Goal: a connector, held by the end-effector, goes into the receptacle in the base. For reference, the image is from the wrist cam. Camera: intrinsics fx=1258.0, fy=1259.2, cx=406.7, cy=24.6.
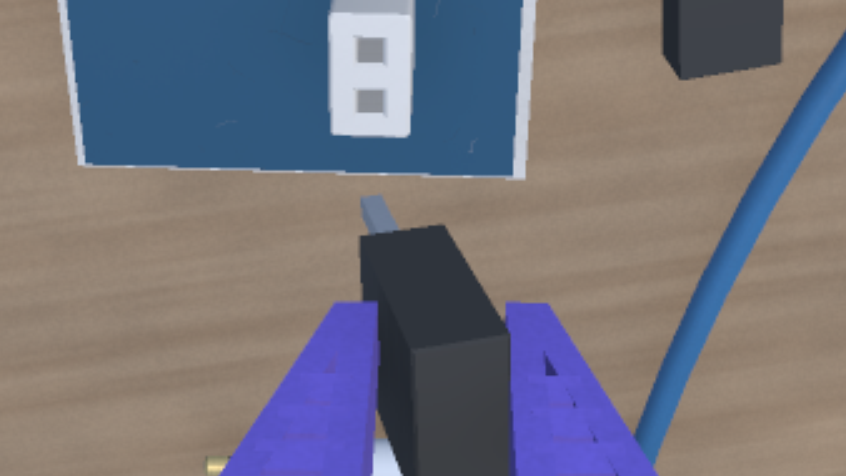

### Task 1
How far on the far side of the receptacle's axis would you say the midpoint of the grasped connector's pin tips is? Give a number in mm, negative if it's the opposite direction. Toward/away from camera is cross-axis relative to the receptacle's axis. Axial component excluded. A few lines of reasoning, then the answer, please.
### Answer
Leading end at [372, 236], receptacle at [369, 77]
Gap along the axis ≈ 32.0 mm
Pushed straight in, it lands at [386, 99]
Its miss has a component of 19.9 px further from the camera
Scale that way ≈ 6.31 px/mm
Offset = 19.9 / 6.31 = 3.2 mm
Final answer: +3.2

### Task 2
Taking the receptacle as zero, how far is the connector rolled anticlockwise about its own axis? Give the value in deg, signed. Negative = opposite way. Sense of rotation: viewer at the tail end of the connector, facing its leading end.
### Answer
+2

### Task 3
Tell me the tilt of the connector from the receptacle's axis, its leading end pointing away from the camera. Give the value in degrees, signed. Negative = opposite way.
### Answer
+11

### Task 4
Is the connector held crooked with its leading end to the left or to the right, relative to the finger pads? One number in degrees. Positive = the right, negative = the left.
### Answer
-16

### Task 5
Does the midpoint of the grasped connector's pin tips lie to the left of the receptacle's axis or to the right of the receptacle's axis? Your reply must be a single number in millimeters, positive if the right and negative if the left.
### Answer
+2.7

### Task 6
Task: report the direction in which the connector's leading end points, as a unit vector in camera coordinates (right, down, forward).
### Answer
[-0.24, -0.29, 0.93]

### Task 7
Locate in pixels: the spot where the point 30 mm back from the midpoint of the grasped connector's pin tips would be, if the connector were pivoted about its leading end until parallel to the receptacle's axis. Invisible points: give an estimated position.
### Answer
[353, 424]

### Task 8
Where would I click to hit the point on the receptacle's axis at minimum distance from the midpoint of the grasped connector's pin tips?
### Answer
[352, 211]
